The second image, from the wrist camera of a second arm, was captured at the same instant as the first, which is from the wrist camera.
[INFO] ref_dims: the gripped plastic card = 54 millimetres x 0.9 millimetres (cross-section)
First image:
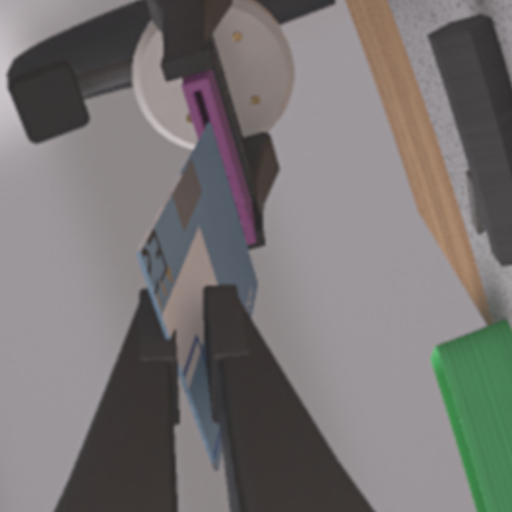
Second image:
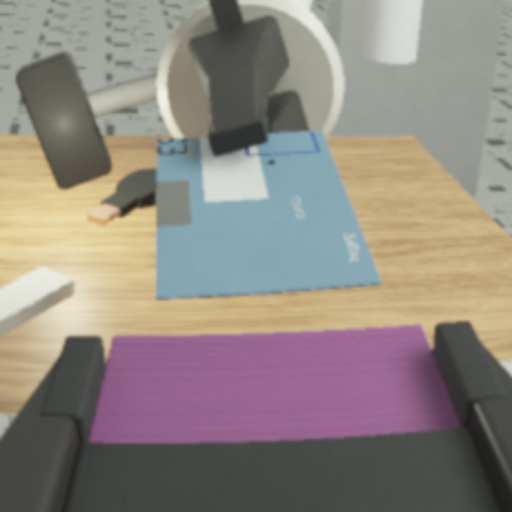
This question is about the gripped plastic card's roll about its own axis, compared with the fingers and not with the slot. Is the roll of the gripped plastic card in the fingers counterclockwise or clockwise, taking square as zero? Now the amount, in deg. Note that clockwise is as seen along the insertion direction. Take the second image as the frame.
counterclockwise, 14.9°

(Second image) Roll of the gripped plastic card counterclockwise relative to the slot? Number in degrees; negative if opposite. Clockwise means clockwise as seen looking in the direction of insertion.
0.4

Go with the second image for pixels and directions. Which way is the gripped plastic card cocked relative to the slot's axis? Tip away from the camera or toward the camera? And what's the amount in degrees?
away, 8.0°

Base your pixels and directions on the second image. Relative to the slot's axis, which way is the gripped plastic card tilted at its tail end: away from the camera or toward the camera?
toward

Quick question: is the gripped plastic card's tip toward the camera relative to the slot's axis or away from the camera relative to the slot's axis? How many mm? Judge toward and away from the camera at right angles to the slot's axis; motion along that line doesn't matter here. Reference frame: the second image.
away, 3.5 mm

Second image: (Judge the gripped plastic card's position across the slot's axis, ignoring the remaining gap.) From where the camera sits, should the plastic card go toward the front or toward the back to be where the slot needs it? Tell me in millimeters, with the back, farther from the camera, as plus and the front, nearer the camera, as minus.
-3.5 mm

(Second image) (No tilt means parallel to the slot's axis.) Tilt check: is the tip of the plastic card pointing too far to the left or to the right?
right

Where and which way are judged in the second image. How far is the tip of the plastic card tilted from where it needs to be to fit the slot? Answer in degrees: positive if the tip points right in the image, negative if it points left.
+3.5°

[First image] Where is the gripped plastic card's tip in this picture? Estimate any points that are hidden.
[234, 206]

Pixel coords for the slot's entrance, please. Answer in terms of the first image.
[220, 167]

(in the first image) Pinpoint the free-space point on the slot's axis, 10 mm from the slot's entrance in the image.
[220, 178]

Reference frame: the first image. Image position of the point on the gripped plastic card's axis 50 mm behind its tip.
[208, 286]

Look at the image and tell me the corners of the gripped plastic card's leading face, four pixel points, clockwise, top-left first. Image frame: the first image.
[209, 127], [212, 126], [257, 279], [254, 280]

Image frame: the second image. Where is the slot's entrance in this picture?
[268, 350]

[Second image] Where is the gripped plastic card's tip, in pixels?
[270, 293]

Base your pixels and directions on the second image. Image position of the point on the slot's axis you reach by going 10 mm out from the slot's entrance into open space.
[266, 325]

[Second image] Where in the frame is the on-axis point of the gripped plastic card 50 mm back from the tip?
[250, 190]

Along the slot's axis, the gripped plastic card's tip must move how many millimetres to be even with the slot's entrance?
30.7 mm

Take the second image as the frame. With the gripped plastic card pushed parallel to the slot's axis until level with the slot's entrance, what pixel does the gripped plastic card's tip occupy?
[276, 364]

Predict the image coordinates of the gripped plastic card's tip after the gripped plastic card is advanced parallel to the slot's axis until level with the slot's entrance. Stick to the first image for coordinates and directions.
[231, 169]
